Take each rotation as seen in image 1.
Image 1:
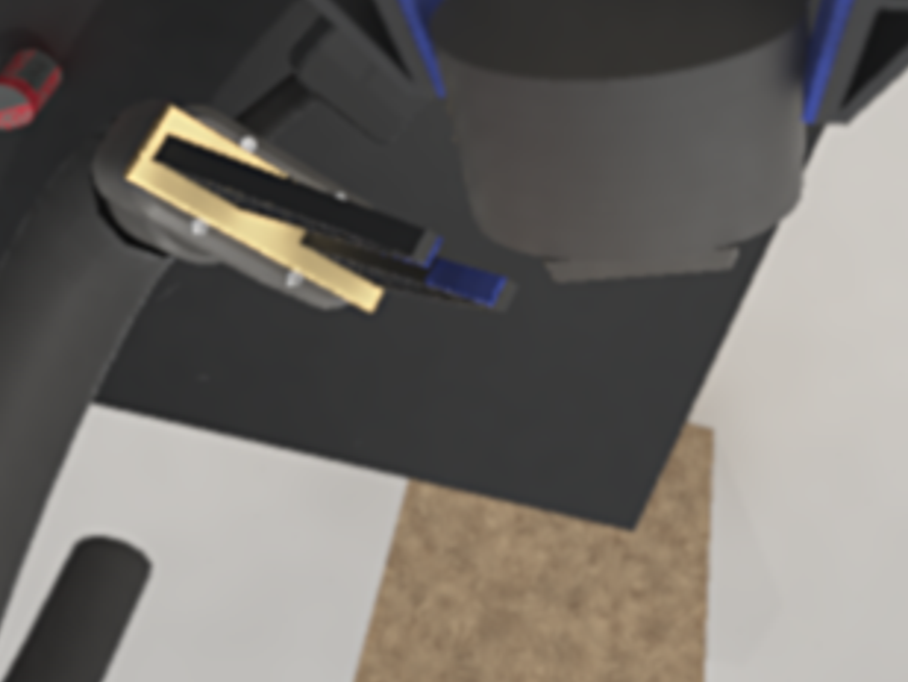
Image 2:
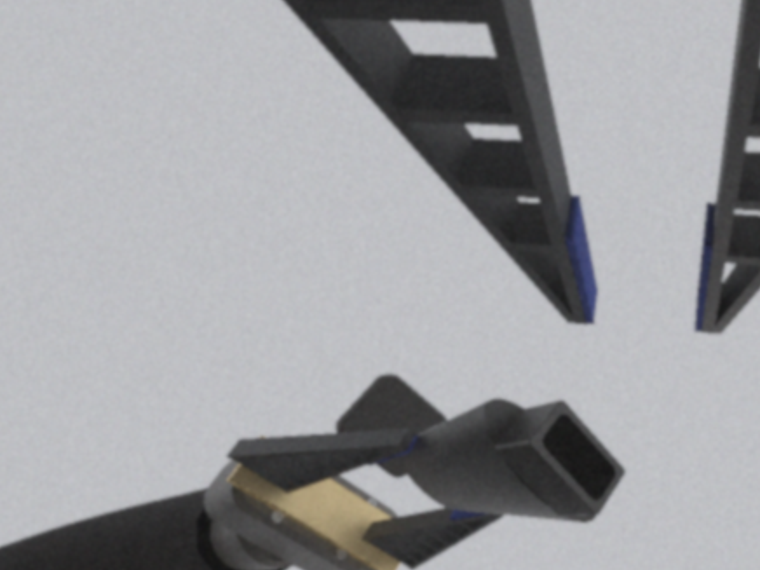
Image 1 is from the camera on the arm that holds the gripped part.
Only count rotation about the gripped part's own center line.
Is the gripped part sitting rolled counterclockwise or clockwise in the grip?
Counterclockwise
